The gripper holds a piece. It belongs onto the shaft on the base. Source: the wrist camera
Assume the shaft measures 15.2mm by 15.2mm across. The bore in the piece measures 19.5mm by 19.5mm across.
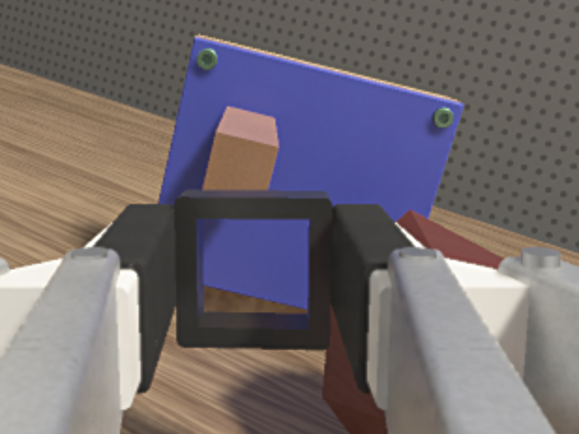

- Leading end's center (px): (255,262)
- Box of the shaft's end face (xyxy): [201, 131, 278, 207]
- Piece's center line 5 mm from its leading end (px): (254,268)
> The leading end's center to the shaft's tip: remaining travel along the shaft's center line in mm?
Can't tell exactly from nearly end-on: probably 28 to 46 mm. A look from the side would settle it.
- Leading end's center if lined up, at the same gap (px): (233,212)
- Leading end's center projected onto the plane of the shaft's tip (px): (257,209)
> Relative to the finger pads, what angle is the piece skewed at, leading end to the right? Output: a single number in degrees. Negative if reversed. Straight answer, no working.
3.3
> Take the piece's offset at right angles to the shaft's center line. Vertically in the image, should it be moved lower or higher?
Higher
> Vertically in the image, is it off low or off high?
Low
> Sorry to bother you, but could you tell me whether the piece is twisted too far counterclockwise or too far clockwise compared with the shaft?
Counterclockwise
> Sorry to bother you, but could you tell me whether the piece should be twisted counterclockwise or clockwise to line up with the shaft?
Clockwise
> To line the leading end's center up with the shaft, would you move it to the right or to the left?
Left
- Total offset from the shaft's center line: 10.4 mm
